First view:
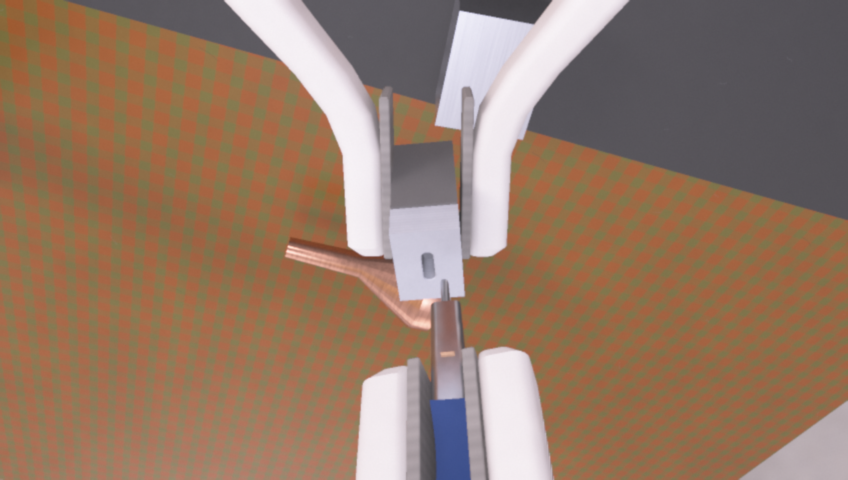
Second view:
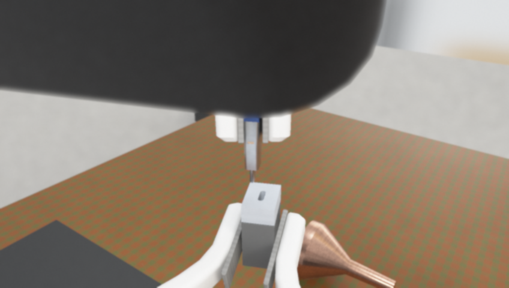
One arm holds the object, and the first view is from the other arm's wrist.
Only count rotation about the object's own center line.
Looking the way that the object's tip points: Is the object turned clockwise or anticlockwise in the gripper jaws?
clockwise
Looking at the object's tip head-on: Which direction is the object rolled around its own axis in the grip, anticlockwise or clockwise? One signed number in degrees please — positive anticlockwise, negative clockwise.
11
